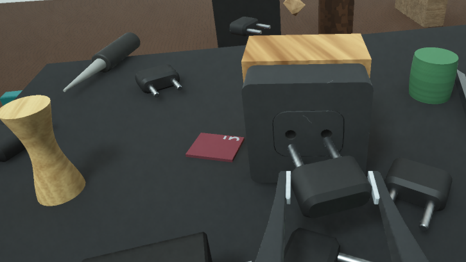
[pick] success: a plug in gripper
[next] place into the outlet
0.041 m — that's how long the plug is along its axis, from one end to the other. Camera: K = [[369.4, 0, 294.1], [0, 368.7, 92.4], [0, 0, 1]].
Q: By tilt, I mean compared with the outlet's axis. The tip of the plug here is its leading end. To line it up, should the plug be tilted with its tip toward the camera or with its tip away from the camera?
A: Tilt it 6° with its tip away from the camera.
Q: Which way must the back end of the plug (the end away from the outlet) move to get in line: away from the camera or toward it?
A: Toward it
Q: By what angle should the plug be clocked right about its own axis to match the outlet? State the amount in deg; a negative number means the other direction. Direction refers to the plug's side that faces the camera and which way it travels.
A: -1
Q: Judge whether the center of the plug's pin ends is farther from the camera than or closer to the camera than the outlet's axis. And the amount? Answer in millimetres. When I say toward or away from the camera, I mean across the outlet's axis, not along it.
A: 0.1 mm closer
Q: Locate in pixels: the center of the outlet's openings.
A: (308, 134)
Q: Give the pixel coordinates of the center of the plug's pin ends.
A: (309, 142)
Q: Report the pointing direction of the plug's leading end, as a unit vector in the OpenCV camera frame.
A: [-0.30, -0.55, 0.78]
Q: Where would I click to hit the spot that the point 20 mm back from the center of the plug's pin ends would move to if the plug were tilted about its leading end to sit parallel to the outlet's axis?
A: (310, 169)
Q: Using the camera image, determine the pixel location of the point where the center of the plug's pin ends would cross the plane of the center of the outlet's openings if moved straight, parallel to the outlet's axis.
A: (308, 134)
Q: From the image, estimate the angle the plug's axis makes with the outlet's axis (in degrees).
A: 18
